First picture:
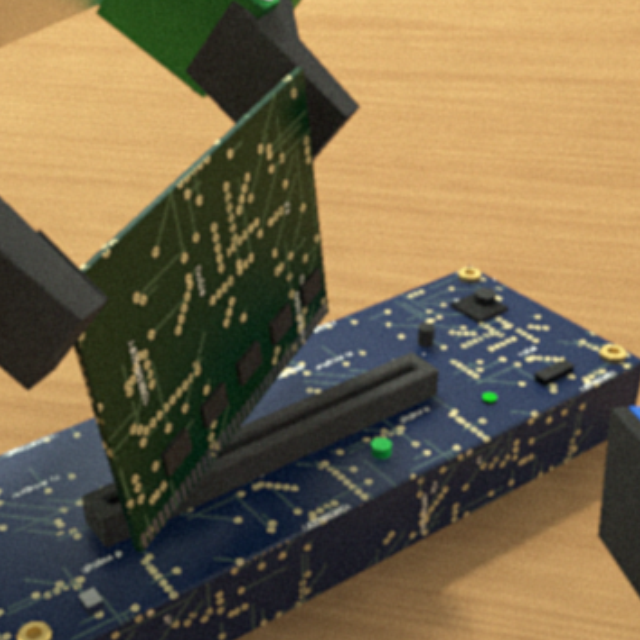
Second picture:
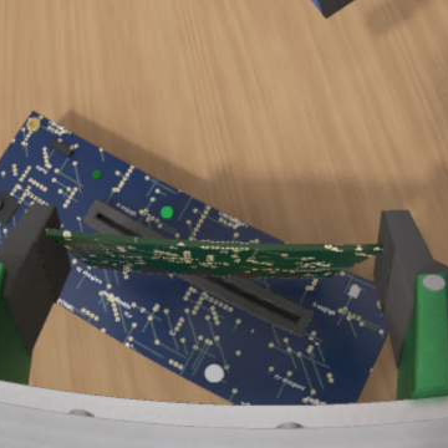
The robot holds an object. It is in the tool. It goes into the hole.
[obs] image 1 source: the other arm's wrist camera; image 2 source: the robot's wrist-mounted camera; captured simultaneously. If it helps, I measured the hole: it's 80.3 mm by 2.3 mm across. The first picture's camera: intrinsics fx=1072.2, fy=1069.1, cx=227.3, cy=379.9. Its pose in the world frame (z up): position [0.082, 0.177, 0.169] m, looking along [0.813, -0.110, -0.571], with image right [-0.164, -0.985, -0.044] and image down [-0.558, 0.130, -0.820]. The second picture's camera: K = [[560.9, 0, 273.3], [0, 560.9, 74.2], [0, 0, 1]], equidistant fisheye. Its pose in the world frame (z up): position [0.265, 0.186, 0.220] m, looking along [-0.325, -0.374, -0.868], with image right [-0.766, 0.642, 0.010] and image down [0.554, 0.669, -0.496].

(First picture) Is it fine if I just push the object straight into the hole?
No. Swing the object's tail end 6° right and 5° farther from the camera, pivoting on its leading end. Twist it 26° clockwise, as seen from its tail end. Shift the object 6.2 mm right and 4.3 mm farther from the camera. Then push it straight in.
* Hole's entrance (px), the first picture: (272, 427)
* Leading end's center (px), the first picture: (242, 419)
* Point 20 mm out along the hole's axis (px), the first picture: (270, 350)
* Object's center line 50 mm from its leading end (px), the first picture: (205, 214)
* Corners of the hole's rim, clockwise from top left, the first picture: (109, 495), (406, 364), (413, 369), (115, 501)
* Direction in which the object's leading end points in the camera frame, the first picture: [0.14, 0.76, 0.63]
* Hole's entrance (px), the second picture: (192, 267)
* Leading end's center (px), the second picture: (210, 274)
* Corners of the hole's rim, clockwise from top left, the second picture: (101, 212), (297, 314), (294, 321), (97, 218)
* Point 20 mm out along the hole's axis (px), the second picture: (184, 255)
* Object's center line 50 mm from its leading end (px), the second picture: (214, 251)
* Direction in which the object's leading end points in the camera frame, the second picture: [-0.13, 0.45, 0.88]
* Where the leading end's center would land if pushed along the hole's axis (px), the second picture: (212, 276)
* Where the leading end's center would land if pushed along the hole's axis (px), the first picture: (243, 441)
